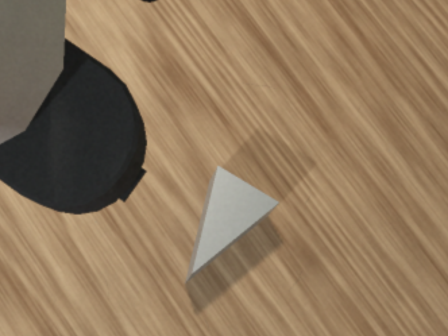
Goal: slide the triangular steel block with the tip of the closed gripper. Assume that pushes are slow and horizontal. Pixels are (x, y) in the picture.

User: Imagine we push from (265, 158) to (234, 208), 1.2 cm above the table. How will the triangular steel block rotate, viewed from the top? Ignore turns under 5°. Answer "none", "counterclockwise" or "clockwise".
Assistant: none
